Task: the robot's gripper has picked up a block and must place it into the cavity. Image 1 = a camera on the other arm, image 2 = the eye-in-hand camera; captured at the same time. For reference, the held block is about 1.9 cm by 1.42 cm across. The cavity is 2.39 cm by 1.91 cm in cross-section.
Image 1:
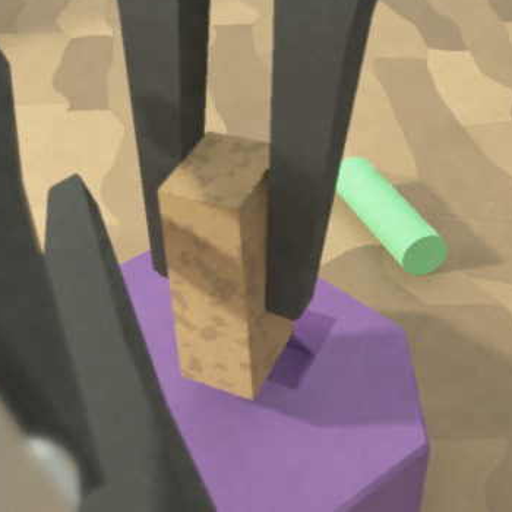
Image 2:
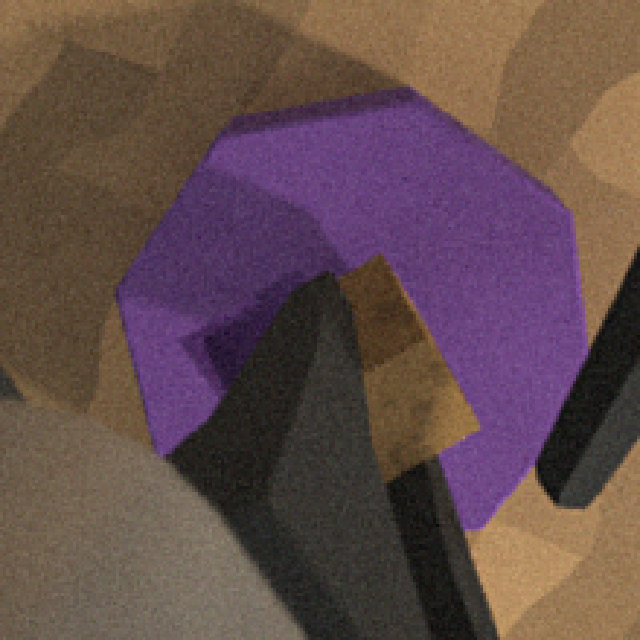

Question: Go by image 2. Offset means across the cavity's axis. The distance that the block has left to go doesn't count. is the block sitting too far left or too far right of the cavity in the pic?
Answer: too far right
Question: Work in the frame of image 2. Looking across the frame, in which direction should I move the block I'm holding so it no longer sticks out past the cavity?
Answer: To the left.
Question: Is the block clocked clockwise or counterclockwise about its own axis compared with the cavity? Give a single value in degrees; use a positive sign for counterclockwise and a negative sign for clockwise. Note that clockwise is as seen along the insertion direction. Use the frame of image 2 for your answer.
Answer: -1
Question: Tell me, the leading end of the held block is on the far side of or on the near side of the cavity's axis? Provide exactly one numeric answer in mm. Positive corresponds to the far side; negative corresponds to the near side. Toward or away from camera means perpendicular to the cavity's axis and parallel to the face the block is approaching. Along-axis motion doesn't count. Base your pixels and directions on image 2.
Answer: -10.0
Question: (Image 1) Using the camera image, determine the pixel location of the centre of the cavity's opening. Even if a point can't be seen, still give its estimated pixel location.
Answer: [271, 337]
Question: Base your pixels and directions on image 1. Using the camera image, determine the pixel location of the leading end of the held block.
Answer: [238, 353]
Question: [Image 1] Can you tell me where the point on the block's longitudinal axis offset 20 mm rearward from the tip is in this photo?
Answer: [230, 272]
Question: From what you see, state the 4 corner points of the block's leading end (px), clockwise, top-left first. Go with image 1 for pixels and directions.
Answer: [224, 311], [293, 332], [253, 400], [181, 376]
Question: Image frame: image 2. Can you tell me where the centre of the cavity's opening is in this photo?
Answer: [269, 350]
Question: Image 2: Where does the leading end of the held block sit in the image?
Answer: [352, 319]
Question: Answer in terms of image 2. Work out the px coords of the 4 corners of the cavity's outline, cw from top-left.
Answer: [178, 341], [297, 267], [359, 360], [242, 430]
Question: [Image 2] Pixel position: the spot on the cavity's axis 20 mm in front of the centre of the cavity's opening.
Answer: [258, 393]
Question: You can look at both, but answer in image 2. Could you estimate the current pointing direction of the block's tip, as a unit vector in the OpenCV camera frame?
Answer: [-0.11, -0.32, 0.94]
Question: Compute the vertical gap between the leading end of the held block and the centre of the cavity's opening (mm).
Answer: 8.1
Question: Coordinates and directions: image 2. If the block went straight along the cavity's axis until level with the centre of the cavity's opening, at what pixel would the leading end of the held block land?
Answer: [353, 305]
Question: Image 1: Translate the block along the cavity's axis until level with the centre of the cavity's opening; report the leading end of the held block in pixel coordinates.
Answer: [236, 386]
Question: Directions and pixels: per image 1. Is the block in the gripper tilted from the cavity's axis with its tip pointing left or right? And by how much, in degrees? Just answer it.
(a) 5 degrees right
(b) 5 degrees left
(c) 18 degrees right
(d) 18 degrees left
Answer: a
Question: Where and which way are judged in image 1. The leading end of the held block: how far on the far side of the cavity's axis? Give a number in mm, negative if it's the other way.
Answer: -15.0
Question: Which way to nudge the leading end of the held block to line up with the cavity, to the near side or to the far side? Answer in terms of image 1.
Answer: far side
